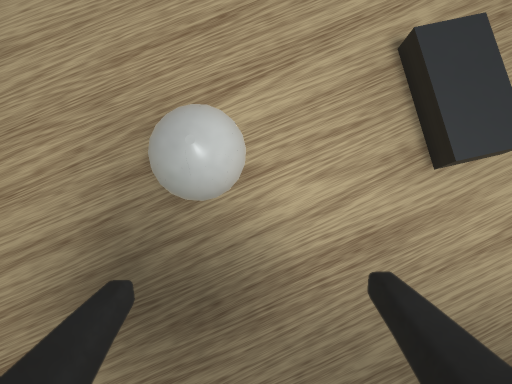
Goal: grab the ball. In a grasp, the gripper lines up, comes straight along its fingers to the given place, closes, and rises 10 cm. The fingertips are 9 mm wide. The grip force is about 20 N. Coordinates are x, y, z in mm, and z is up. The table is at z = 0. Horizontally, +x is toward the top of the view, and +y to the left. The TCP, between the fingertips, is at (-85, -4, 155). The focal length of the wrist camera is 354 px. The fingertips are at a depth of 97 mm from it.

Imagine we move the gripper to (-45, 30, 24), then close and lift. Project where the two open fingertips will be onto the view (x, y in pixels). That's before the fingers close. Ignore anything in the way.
(149, 201) and (248, 198)

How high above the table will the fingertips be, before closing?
24 mm

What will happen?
A finger catches its edge, and pushes it aside.

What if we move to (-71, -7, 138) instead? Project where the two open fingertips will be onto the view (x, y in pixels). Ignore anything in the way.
(164, 239) and (360, 233)

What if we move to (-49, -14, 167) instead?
(165, 154) and (417, 147)
